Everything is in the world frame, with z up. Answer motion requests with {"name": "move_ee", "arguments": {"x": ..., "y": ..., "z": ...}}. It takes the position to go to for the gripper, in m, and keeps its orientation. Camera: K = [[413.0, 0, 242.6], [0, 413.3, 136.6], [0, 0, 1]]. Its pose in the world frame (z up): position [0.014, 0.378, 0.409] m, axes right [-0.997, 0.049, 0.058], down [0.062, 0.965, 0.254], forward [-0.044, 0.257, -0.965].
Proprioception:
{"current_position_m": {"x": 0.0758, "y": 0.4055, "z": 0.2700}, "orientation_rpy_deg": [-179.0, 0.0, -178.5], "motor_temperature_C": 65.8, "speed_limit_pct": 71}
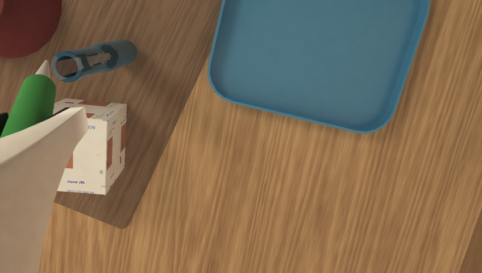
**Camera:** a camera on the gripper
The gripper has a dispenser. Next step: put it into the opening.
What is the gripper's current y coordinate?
0.4055
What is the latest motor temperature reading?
65.8 C
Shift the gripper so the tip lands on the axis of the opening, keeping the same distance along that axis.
{"name": "move_ee", "arguments": {"x": 0.0754, "y": 0.4107, "z": 0.2700}}
